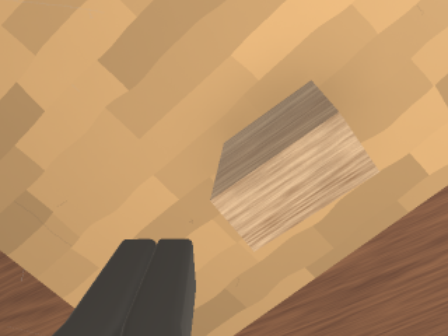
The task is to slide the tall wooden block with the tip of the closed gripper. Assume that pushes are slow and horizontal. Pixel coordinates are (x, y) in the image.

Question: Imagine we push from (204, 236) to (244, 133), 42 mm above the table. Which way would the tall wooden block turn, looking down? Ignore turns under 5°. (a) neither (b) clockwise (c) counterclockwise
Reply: b
